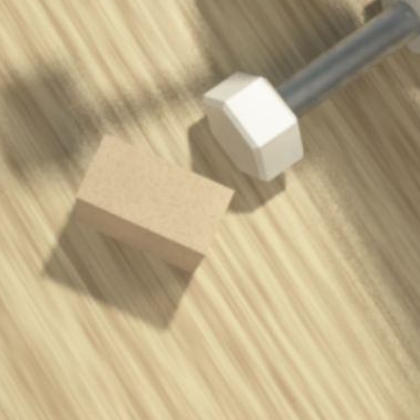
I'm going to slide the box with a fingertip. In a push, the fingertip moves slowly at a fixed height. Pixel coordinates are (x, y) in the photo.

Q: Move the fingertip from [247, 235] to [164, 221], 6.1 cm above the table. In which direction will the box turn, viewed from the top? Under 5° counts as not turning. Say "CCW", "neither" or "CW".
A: CW
